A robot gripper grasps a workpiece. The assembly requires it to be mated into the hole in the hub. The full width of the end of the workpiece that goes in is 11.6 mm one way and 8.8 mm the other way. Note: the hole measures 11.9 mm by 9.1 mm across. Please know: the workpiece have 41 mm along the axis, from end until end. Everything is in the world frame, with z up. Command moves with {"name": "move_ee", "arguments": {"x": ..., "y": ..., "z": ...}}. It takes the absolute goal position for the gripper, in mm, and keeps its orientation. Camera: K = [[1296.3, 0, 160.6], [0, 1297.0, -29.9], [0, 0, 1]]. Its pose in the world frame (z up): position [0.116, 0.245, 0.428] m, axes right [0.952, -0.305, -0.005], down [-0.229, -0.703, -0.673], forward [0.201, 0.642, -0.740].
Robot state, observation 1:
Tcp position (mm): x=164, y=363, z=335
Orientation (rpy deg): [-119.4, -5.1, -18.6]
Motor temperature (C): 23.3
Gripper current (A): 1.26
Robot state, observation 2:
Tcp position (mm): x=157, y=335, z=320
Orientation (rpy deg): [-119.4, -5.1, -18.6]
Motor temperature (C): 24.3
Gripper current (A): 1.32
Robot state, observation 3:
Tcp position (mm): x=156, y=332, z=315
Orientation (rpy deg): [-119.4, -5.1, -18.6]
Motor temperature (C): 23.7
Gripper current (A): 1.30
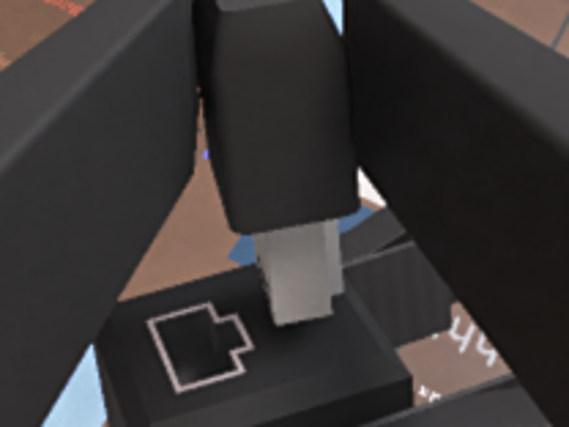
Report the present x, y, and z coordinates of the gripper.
x=156, y=332, z=315
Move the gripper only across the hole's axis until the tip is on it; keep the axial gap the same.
{"name": "move_ee", "arguments": {"x": 143, "y": 331, "z": 315}}
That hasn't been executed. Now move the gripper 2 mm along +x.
{"name": "move_ee", "arguments": {"x": 158, "y": 332, "z": 315}}
